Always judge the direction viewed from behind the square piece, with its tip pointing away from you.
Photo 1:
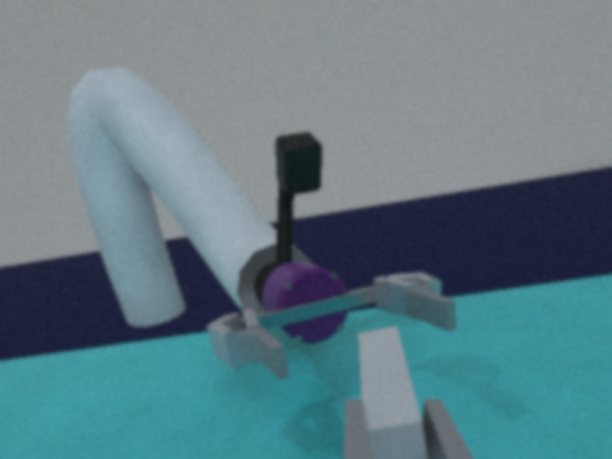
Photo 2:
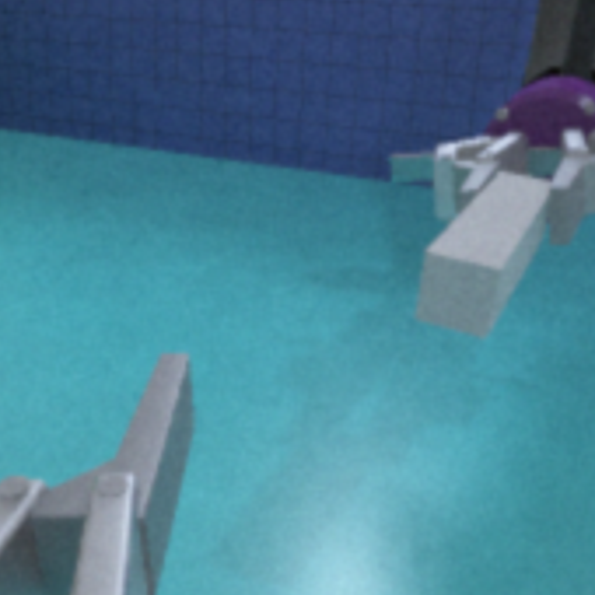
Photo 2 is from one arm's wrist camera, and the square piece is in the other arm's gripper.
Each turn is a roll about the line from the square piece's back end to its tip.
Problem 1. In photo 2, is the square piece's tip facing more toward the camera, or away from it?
toward

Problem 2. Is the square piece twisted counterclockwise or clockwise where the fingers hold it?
counterclockwise

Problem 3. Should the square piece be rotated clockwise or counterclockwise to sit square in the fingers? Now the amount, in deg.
clockwise, 13°
